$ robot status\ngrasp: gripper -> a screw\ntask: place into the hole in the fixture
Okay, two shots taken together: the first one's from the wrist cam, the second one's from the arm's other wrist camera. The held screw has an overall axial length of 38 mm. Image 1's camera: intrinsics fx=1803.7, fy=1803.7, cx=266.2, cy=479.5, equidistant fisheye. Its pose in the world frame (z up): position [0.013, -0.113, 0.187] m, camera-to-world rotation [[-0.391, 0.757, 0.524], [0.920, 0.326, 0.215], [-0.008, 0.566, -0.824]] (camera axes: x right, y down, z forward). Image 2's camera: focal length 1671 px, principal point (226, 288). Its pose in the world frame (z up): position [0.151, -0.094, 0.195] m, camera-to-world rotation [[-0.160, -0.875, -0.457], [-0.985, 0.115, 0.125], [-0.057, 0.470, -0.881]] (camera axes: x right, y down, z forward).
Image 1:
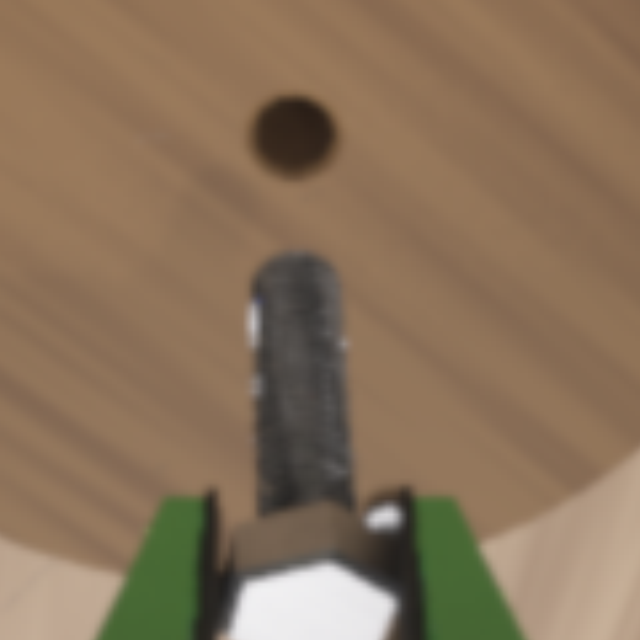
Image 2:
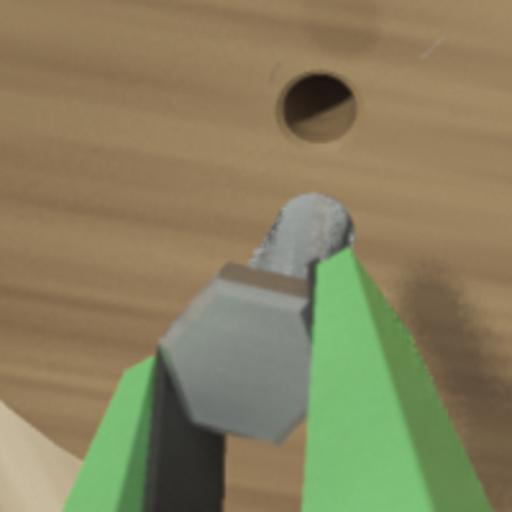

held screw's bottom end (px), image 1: (295, 282)
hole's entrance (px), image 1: (293, 136)
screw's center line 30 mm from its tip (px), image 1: (308, 541)
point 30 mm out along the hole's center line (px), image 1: (295, 273)
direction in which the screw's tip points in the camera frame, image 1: [-0.02, -0.73, 0.69]
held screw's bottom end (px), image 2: (315, 230)
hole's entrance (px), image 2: (319, 111)
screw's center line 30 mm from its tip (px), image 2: (263, 334)
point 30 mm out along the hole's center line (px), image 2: (317, 226)
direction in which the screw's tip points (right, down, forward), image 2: [0.19, -0.31, 0.93]
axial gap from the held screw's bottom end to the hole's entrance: 3.12 cm
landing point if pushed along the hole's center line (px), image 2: (318, 109)
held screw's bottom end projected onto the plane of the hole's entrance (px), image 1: (293, 138)

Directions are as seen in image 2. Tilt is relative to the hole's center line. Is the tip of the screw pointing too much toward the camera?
No

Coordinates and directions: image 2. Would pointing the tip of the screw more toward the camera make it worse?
No

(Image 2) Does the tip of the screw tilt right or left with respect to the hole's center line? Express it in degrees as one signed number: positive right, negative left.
+7.7
